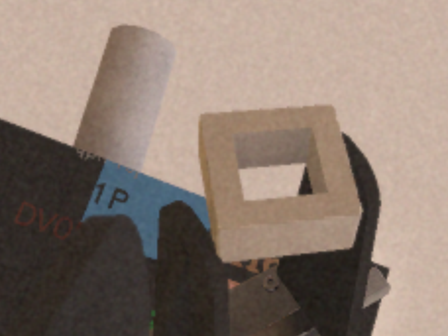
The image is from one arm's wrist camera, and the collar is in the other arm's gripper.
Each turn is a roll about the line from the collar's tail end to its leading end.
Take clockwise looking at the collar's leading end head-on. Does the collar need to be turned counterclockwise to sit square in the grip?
Yes
